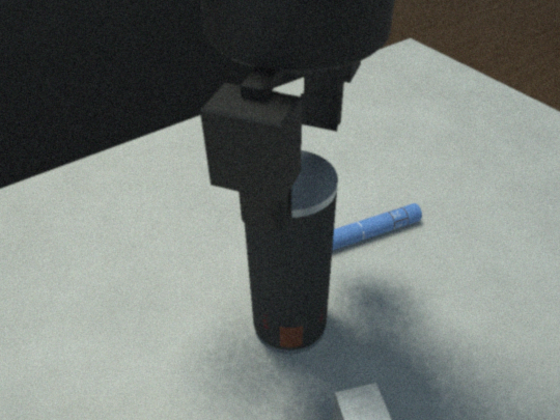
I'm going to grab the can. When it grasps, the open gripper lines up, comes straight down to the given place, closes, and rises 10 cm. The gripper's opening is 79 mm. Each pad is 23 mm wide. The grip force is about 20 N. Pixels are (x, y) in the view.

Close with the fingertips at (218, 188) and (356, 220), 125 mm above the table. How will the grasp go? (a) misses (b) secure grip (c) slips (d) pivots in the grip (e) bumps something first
b
